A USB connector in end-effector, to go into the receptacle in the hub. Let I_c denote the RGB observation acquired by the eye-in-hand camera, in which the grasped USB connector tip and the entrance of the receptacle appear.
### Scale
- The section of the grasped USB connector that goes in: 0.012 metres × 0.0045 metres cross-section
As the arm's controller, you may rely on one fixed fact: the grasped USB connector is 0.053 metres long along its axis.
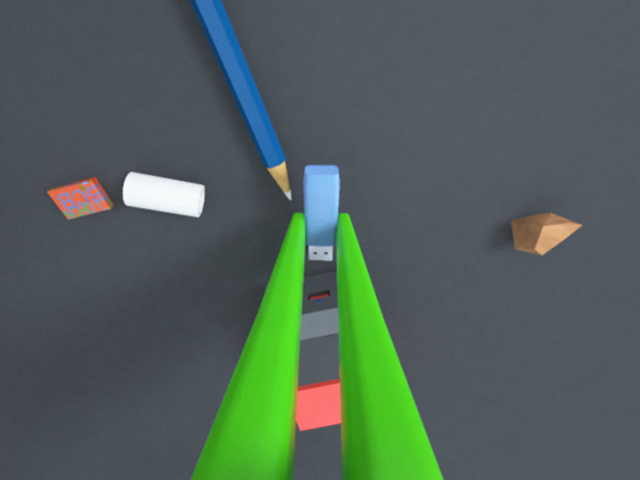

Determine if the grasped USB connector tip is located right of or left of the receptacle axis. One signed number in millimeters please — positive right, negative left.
+5

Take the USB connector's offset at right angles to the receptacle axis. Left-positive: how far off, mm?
-5 mm

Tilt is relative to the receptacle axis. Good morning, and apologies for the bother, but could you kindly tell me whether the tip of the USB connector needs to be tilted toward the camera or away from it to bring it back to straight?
Toward

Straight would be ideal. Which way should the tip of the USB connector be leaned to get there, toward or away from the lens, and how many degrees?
Toward the lens, 14°

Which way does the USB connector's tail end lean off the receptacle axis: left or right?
right

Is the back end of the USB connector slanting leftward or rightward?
It slants rightward.

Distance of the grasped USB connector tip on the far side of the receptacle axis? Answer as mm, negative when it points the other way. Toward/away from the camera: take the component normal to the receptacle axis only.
+5

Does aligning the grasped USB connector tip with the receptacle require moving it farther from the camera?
no

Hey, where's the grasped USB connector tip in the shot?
(320, 257)

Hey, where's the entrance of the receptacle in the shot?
(318, 294)

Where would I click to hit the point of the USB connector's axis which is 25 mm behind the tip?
(321, 221)

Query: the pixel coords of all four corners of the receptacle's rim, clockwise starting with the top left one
(307, 293), (329, 289), (330, 295), (307, 300)

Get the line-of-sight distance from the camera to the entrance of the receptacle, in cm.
18.0 cm

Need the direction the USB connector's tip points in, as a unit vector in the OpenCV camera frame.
[-0.01, 0.70, 0.72]

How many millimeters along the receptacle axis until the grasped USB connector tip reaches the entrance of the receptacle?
20 mm

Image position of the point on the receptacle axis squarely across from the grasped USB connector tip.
(311, 265)

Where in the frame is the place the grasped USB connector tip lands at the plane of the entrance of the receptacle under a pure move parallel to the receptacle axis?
(327, 286)

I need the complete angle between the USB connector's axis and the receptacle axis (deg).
16
